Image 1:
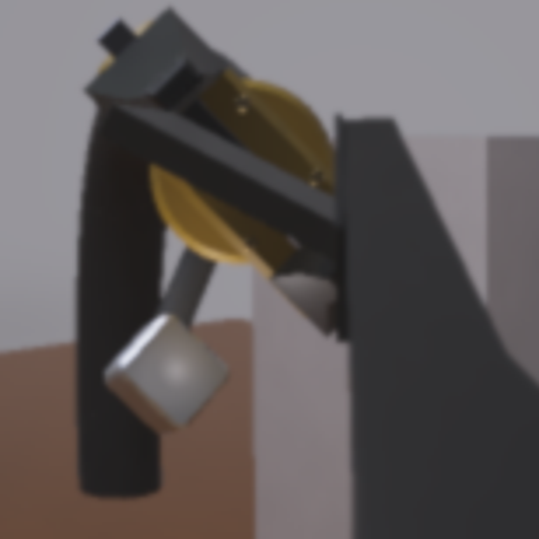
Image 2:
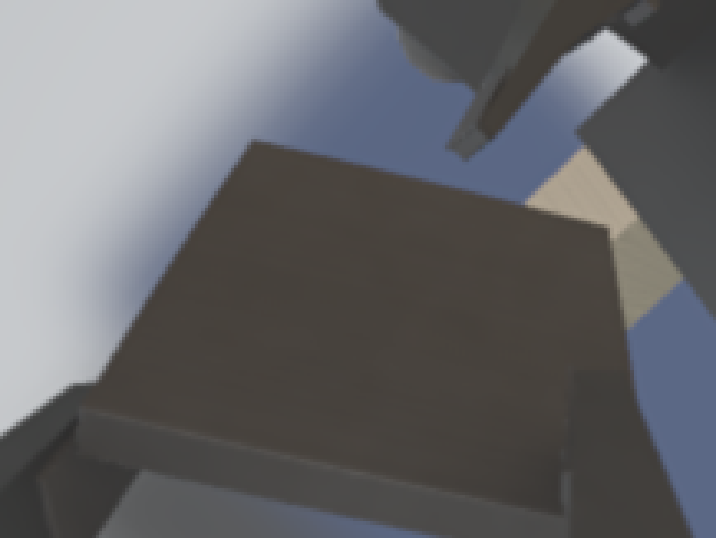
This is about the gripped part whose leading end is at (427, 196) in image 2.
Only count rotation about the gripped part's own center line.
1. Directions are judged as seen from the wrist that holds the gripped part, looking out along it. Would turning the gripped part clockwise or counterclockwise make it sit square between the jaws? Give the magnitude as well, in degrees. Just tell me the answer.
Counterclockwise, 18°
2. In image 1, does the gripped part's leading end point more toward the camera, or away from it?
Toward
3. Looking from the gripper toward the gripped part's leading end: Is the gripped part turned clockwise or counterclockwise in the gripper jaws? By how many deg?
Clockwise, 18°
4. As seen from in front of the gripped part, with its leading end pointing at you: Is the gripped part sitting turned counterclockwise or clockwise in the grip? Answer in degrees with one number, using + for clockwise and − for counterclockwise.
-18
